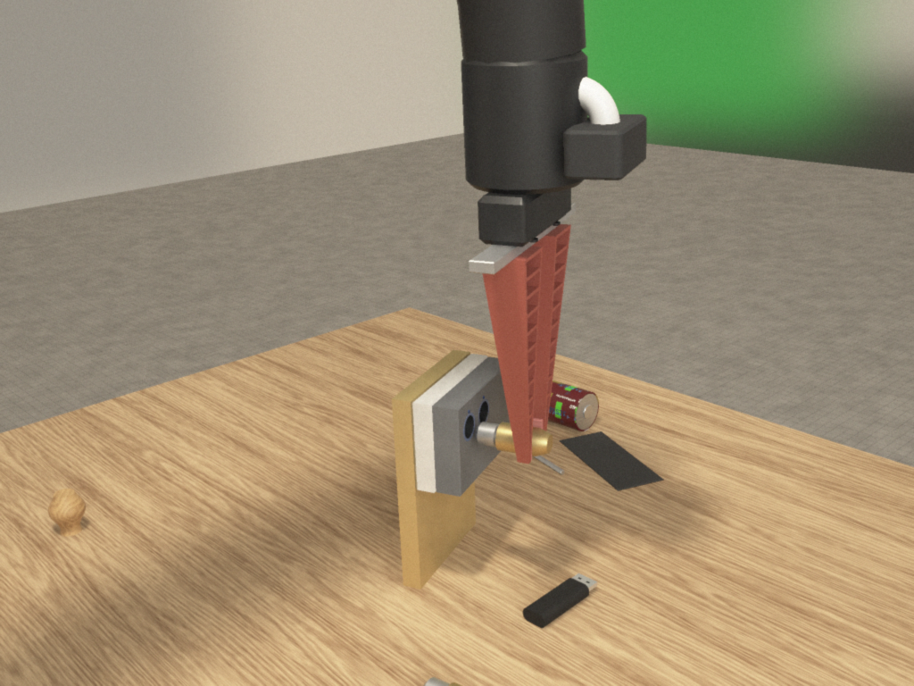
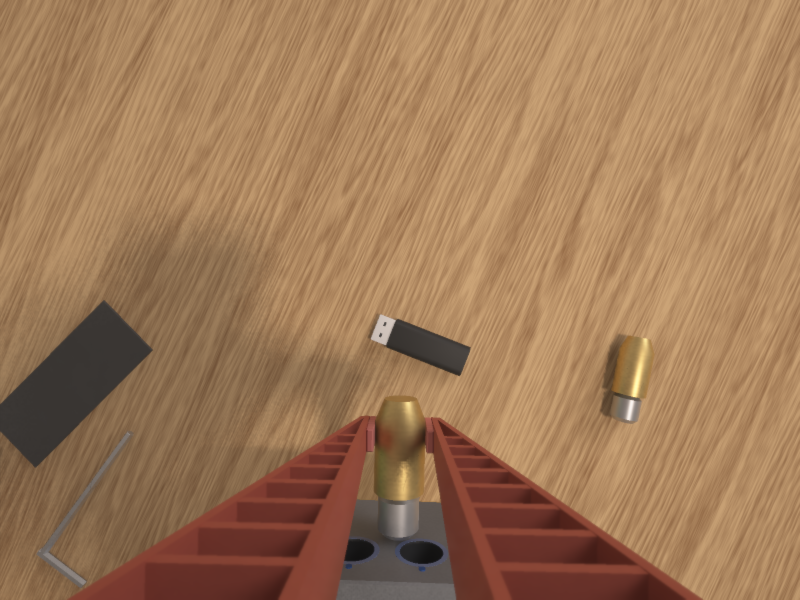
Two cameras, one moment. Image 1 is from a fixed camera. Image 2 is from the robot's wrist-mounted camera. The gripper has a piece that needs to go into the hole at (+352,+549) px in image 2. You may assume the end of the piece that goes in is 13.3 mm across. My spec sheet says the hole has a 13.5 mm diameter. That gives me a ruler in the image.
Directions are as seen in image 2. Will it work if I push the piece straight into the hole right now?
No. Move the piece 14.1 mm left and 5.6 mm towards the camera. Then guide it straight in.
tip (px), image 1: (478, 432)
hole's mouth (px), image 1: (483, 412)
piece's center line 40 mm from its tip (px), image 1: (543, 443)
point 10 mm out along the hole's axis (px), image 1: (499, 414)
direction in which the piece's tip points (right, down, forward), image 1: [-0.91, -0.11, 0.40]
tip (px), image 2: (397, 533)
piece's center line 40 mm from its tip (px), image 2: (400, 409)
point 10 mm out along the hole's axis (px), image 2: (353, 517)
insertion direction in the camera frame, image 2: [-0.02, 1.00, -0.01]
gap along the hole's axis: 2.3 mm
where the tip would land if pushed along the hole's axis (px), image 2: (397, 540)
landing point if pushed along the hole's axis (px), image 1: (474, 432)
